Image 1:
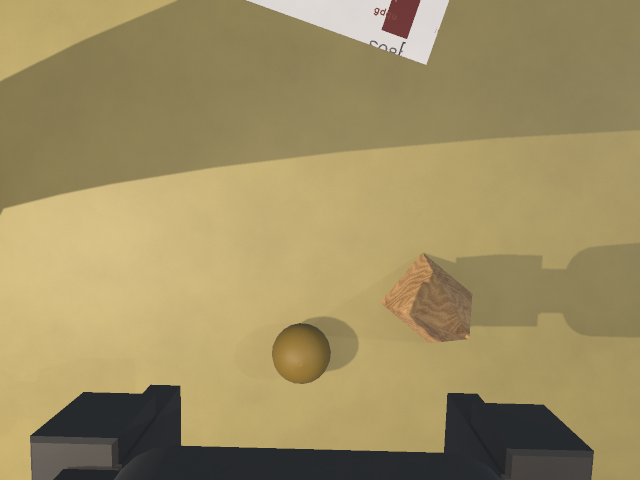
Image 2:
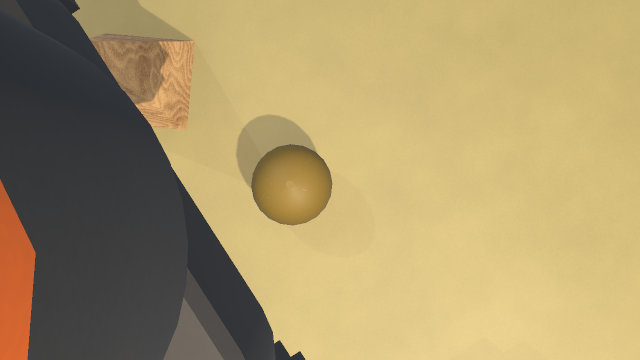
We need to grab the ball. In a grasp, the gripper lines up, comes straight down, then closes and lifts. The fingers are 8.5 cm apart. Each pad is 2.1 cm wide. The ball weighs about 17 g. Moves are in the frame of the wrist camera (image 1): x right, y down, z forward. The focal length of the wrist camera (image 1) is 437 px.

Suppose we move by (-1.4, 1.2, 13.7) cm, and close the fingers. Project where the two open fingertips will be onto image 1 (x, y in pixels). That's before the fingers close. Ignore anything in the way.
(227, 348) and (361, 351)

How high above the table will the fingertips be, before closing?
2.2 cm

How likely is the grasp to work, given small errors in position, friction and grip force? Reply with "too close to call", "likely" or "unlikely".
likely
